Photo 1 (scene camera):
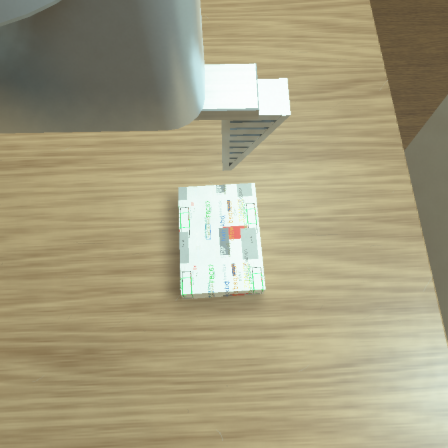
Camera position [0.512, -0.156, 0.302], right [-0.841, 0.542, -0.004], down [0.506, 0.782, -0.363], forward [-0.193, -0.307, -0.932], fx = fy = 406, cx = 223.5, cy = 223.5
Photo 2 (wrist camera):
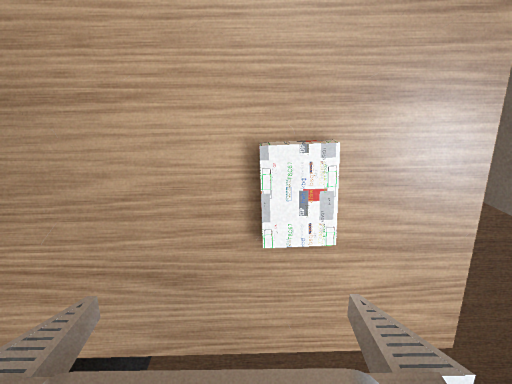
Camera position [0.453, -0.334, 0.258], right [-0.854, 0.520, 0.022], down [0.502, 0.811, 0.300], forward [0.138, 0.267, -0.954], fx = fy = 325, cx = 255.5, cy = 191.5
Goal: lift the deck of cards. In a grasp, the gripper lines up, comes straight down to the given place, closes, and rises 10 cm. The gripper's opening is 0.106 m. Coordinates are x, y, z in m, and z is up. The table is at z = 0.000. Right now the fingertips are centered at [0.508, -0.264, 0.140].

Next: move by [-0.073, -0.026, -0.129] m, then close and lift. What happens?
The fingers miss it, and close on air.

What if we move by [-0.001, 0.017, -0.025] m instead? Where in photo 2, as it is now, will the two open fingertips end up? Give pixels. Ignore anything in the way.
[144, 299] and [351, 297]

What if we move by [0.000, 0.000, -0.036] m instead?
[128, 263] and [328, 262]

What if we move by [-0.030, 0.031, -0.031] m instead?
[208, 286] and [407, 285]

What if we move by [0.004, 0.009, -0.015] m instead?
[118, 303] and [339, 301]
